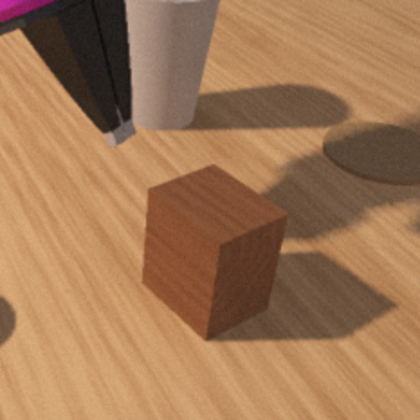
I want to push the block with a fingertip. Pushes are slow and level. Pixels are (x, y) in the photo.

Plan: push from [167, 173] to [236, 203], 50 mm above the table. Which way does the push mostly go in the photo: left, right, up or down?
right

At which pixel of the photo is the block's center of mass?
[209, 250]

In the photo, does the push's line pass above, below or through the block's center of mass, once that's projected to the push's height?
Above it

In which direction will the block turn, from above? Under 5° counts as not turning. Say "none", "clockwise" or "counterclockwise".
clockwise
